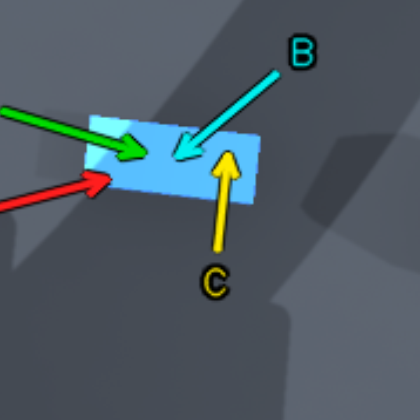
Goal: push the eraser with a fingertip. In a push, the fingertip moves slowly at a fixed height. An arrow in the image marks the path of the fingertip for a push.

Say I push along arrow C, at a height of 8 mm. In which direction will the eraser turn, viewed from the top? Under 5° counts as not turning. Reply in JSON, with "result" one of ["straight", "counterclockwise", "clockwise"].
{"result": "counterclockwise"}

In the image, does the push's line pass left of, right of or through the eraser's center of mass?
Right of it

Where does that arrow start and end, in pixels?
From (217, 248) to (228, 155)
